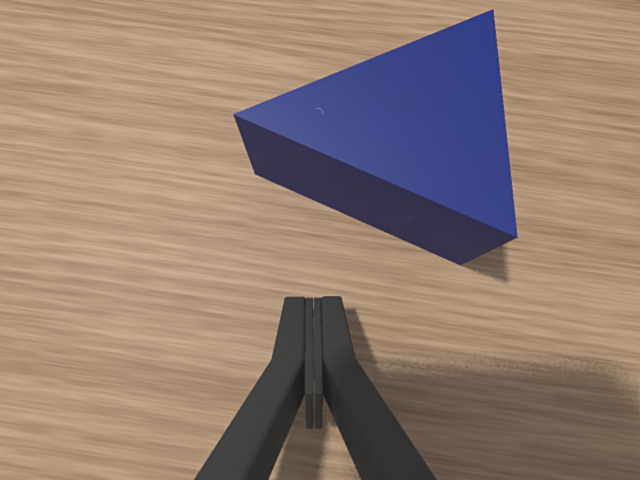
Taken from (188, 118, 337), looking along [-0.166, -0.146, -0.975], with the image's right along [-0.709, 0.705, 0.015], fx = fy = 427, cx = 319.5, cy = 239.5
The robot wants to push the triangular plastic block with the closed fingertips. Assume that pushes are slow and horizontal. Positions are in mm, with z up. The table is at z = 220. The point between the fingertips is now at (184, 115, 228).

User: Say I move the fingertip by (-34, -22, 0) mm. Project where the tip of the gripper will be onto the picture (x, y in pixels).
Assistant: (346, 169)

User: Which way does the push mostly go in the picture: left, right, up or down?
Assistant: up

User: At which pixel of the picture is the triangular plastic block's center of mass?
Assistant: (399, 149)

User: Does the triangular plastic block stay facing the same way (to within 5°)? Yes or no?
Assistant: No
